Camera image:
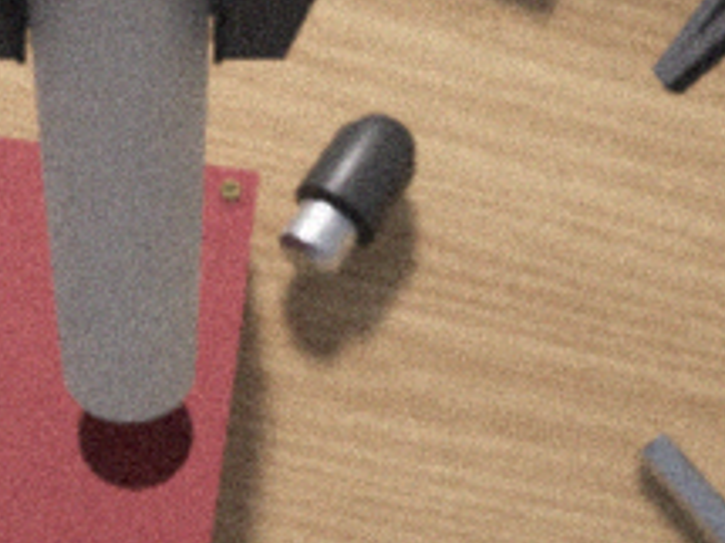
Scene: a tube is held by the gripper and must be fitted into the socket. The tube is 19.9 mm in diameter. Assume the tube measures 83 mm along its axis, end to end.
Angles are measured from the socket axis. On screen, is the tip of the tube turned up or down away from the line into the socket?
down
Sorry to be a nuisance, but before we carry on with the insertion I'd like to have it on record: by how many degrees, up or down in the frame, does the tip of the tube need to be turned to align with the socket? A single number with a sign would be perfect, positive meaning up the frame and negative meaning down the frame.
+21°
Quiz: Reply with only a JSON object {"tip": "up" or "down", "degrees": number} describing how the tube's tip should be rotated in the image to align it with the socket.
{"tip": "up", "degrees": 21}
